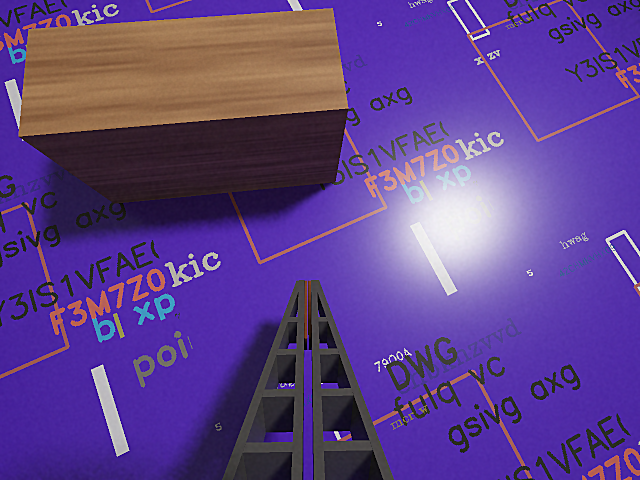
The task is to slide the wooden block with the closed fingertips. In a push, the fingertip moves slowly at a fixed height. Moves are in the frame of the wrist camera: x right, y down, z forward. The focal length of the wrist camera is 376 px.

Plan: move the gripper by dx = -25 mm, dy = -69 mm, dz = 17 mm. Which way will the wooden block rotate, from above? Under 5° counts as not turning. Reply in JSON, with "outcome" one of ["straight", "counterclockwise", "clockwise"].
{"outcome": "counterclockwise"}

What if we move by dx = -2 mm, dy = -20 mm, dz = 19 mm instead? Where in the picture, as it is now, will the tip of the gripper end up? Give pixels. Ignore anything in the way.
[304, 234]
